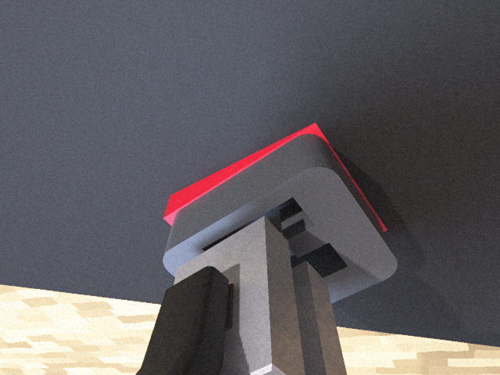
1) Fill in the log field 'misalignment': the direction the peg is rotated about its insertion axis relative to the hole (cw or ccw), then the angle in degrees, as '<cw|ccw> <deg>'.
ccw 1.7

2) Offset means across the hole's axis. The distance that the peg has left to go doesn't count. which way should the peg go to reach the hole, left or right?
right

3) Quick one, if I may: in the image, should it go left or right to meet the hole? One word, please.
right

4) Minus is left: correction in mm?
9 mm
